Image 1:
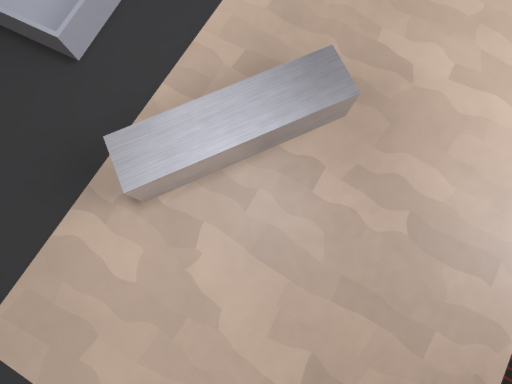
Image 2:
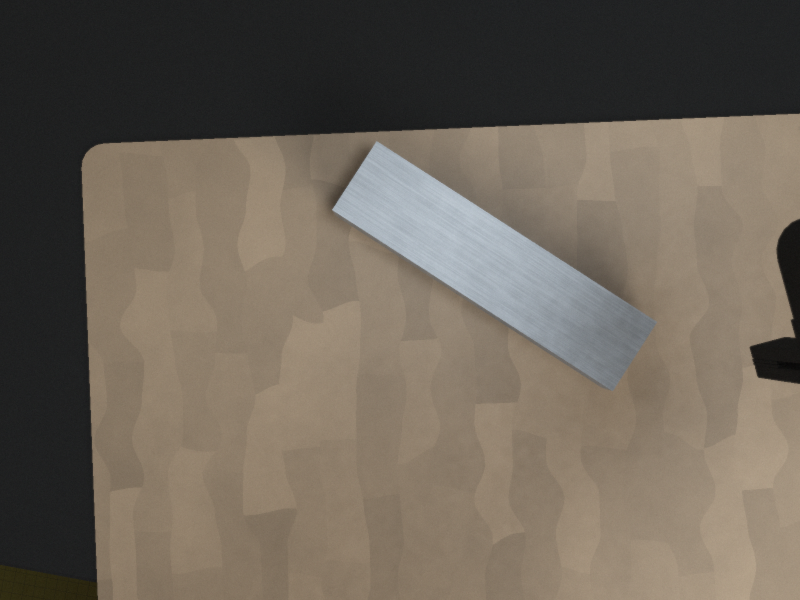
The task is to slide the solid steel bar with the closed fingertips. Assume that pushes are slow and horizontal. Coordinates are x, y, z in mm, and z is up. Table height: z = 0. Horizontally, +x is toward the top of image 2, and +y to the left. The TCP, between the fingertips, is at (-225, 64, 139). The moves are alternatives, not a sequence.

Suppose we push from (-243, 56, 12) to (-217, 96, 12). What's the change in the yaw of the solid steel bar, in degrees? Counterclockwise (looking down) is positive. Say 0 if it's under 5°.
0

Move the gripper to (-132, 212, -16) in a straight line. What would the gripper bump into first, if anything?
The solid steel bar

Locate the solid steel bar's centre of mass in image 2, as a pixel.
(491, 267)

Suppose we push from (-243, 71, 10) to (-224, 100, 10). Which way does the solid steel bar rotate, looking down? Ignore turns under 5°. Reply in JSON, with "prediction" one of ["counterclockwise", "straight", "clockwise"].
{"prediction": "straight"}

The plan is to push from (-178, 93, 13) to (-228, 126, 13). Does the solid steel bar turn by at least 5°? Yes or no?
Yes

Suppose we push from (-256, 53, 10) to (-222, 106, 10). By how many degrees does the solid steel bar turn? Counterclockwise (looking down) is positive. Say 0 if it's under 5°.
0

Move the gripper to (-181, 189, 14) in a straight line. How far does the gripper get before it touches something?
About 158 mm

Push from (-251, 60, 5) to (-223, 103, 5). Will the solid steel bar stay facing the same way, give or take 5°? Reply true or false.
true

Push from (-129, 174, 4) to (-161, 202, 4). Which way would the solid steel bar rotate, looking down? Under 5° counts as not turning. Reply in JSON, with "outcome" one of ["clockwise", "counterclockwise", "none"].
{"outcome": "counterclockwise"}

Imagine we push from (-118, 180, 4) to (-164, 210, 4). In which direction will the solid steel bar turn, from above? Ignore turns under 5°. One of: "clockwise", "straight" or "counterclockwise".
counterclockwise

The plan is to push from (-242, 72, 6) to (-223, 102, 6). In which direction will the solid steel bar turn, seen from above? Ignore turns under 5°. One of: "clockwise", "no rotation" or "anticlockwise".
no rotation
